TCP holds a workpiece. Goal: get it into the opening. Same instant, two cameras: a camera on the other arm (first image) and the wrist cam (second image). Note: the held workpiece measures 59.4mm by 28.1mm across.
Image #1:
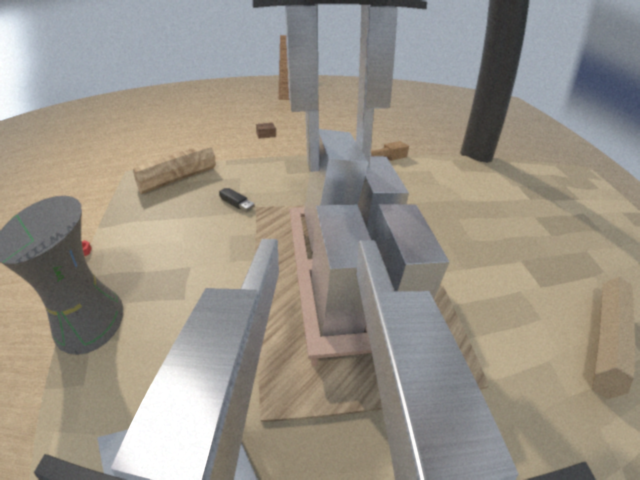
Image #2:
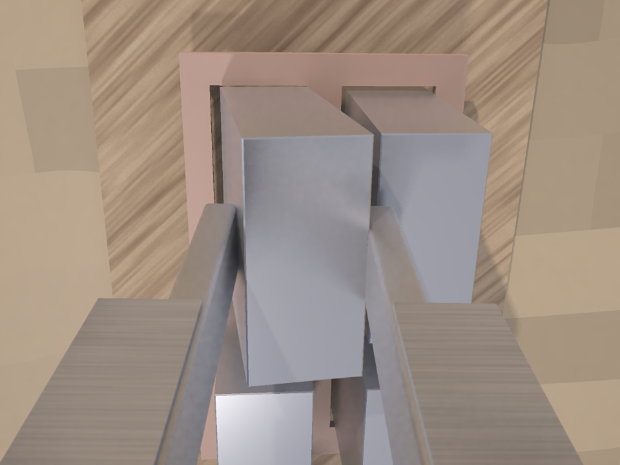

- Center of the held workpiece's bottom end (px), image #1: (323, 230)
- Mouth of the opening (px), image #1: (321, 233)
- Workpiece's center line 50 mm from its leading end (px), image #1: (333, 179)
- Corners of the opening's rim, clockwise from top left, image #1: (300, 213), (333, 212), (346, 257), (307, 259)
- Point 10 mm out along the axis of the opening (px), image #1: (322, 224)
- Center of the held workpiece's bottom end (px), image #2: (264, 175)
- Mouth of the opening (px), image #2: (259, 178)
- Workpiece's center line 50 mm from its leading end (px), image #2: (286, 223)
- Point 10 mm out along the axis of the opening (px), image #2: (260, 187)
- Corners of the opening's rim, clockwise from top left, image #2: (209, 85), (307, 85), (304, 261), (216, 262)
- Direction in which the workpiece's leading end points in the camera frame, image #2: [-0.18, -0.34, 0.92]
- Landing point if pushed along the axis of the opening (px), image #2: (264, 173)
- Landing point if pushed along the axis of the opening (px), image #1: (323, 232)
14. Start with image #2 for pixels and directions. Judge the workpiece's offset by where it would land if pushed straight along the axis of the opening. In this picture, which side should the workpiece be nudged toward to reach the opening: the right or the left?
It should be nudged toward the left.
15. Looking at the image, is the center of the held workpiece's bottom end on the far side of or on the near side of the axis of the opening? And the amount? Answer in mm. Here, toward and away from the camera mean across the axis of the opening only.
Near side, 2 mm
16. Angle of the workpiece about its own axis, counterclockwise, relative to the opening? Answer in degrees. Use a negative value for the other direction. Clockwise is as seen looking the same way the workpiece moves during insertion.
0
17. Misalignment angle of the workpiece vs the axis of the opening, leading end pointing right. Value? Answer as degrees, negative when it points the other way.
-6
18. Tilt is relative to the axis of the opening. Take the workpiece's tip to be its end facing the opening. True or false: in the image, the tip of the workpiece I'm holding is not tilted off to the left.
False
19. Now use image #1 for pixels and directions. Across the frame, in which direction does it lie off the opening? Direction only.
right
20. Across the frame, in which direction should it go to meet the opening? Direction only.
left
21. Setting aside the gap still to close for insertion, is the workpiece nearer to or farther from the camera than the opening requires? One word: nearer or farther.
farther
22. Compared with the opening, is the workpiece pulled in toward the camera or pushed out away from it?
Pushed out
